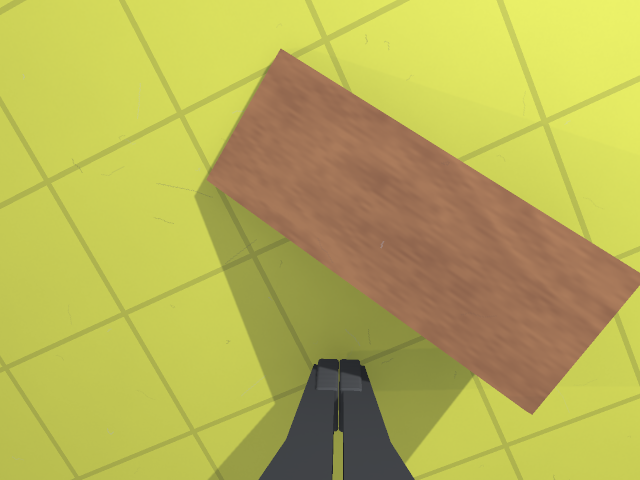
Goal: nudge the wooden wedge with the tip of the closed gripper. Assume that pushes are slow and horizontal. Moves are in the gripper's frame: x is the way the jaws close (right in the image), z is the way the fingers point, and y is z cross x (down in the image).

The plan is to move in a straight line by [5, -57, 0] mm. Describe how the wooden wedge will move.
It slides, and turns clockwise by about 30° (seen from above).

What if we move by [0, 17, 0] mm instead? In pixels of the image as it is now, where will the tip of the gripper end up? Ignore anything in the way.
[338, 426]
